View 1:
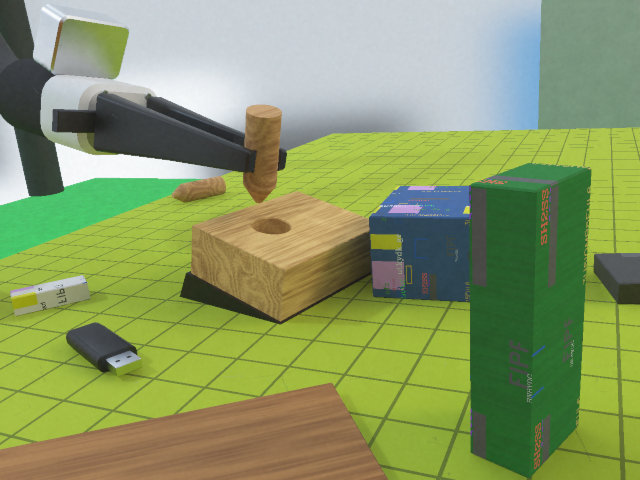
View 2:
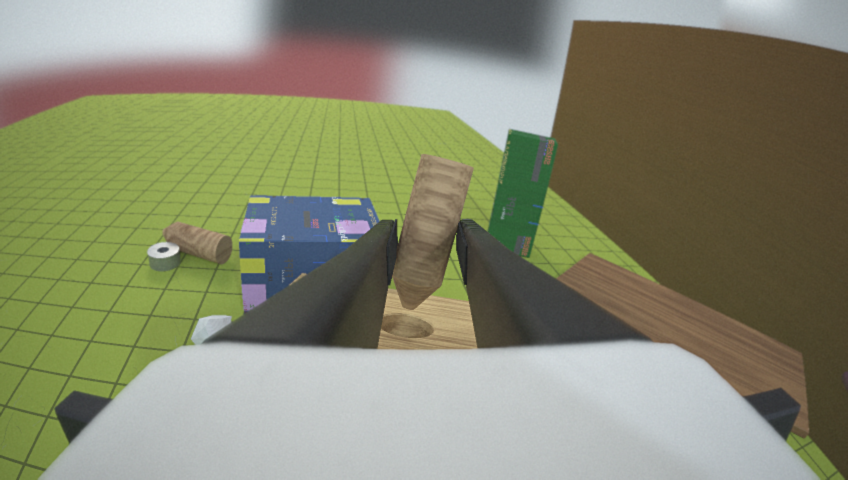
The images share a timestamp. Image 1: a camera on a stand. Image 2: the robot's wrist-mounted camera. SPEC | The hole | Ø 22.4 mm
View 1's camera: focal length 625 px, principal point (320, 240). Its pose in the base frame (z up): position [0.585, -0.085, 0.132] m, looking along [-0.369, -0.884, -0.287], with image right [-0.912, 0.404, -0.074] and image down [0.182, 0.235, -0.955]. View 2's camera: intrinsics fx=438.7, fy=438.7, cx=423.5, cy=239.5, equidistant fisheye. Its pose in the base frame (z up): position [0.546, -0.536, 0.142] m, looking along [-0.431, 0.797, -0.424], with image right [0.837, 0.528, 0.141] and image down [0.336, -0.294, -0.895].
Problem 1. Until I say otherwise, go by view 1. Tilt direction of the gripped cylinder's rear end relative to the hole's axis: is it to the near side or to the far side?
Near side
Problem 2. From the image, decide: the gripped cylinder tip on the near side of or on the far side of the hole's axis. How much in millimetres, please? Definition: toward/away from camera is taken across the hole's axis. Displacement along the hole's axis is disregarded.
Far side, 7.0 mm
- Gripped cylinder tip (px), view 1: (258, 201)
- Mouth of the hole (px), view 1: (271, 225)
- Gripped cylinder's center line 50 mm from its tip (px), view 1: (263, 118)
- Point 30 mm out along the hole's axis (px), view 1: (275, 175)
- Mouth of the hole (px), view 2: (405, 324)
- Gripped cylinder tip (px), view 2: (408, 307)
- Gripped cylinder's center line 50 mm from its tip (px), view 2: (444, 172)
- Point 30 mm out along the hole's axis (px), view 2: (417, 251)
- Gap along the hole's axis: 11.5 mm
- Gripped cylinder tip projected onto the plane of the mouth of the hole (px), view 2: (403, 335)
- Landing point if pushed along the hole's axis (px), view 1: (257, 219)
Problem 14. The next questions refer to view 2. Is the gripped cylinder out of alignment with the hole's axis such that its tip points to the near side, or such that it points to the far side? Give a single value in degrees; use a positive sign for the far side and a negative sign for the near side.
-4.5
